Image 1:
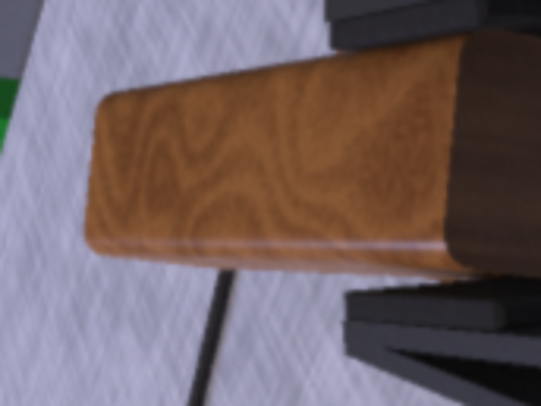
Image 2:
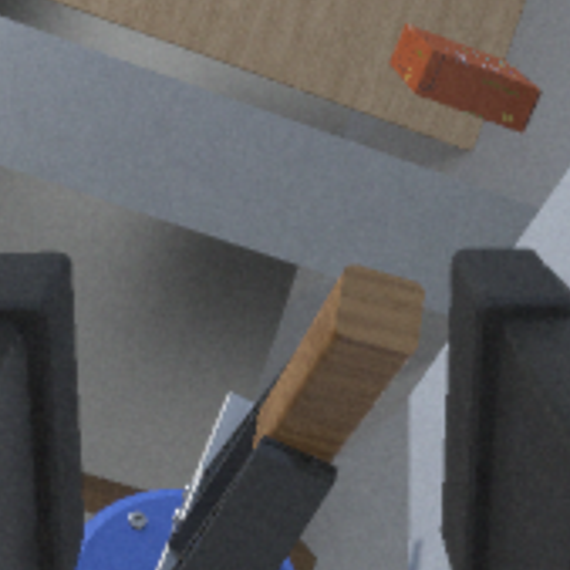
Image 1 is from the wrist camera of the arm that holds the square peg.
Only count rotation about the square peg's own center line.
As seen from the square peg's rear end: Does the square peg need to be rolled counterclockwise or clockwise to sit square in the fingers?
Counterclockwise
